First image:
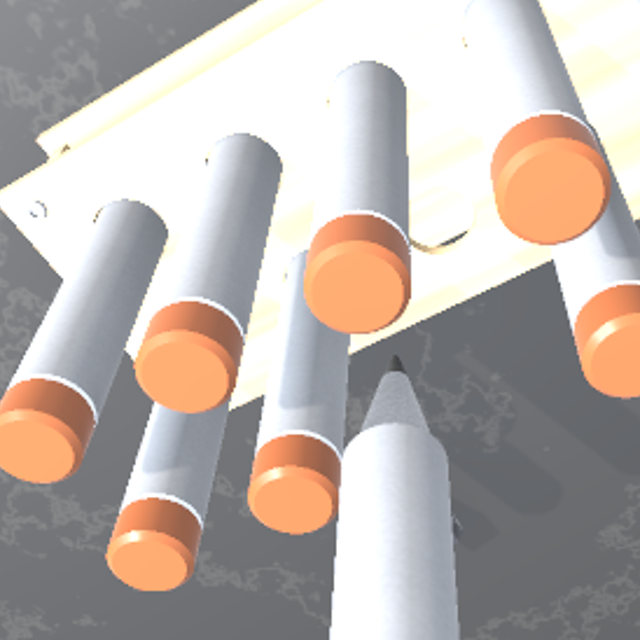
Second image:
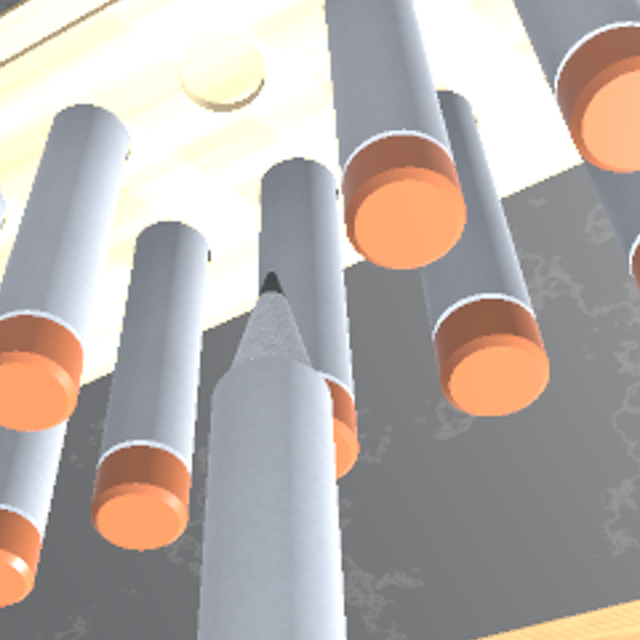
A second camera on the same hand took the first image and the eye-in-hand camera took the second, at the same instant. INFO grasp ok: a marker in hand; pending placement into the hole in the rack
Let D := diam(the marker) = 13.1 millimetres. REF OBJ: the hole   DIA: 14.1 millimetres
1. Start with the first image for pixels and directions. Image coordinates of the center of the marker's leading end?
[395, 359]
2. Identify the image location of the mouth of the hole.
[437, 221]
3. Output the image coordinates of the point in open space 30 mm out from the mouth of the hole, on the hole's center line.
[444, 306]
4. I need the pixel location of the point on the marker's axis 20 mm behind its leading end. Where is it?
[394, 447]
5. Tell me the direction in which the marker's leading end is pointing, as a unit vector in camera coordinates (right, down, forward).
[0.00, -0.61, 0.79]
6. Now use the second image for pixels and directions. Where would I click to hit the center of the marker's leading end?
[271, 276]
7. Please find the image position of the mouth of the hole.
[221, 72]
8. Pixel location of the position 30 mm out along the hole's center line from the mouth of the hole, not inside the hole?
[214, 168]
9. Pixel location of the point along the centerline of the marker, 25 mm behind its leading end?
[271, 412]
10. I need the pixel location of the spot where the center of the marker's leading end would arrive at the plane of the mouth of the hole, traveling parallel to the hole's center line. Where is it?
[271, 93]
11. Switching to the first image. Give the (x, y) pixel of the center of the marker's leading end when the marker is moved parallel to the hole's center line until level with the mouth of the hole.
[394, 202]
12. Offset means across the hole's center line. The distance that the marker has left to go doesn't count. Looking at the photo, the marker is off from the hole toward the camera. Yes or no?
Yes
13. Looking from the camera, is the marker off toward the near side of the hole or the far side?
Near side
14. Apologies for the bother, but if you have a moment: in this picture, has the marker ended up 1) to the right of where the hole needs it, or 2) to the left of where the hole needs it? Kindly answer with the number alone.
2
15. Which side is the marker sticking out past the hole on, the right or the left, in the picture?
left
